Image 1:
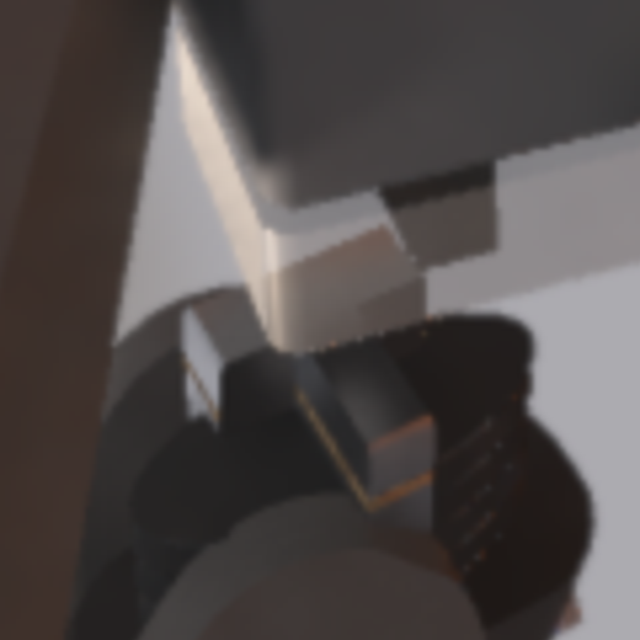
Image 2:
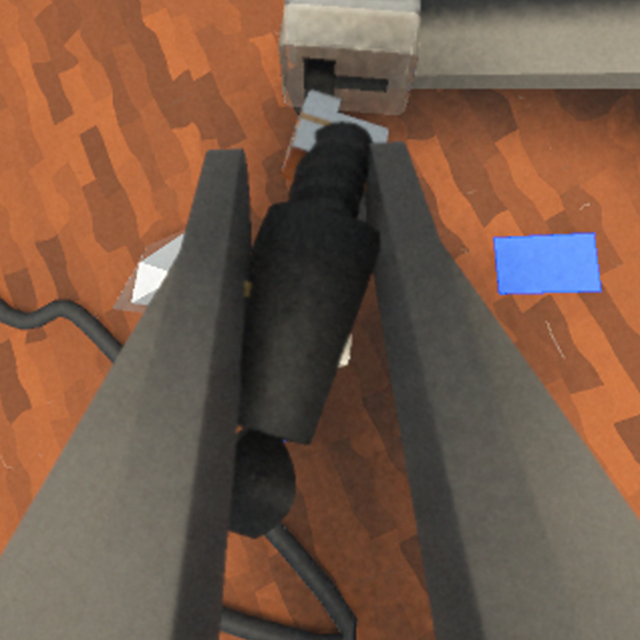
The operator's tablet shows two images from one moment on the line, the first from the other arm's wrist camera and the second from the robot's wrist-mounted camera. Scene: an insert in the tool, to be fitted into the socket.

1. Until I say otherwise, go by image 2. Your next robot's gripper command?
Tilt the insert's tail end 9° to the right, pivoting on its leading end. Roll it 11° anticlockwise, as seen from its tail end. Move the insert 0.46 cm away from the viewer. Then guide it straight in.
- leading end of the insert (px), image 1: (342, 342)
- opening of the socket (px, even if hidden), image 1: (414, 182)
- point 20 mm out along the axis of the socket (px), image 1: (426, 471)
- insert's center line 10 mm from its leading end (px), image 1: (342, 463)
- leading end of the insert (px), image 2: (344, 120)
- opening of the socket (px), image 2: (345, 82)
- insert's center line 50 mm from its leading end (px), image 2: (247, 487)
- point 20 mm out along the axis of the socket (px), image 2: (335, 200)
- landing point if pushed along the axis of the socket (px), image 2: (348, 68)
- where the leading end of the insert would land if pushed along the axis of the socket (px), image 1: (333, 205)

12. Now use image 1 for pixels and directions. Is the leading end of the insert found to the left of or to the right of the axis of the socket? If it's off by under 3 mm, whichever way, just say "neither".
left
